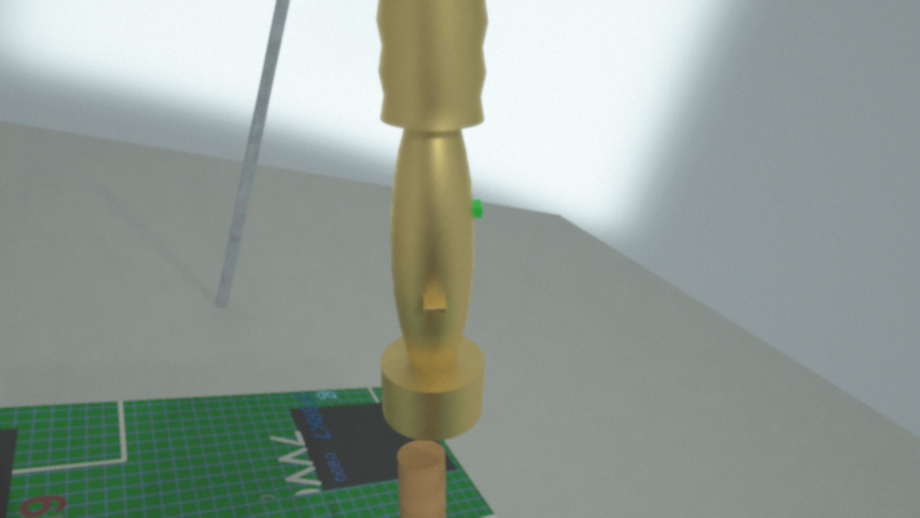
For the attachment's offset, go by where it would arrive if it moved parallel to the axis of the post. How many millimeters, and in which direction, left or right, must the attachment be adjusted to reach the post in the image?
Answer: 1.7 mm, left
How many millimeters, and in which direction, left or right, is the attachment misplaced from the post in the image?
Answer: 1.7 mm, right
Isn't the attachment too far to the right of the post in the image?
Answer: Yes
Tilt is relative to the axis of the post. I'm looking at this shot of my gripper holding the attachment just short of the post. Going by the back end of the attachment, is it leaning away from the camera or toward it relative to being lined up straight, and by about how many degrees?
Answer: Toward the camera, 9°
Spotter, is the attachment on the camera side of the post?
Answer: No
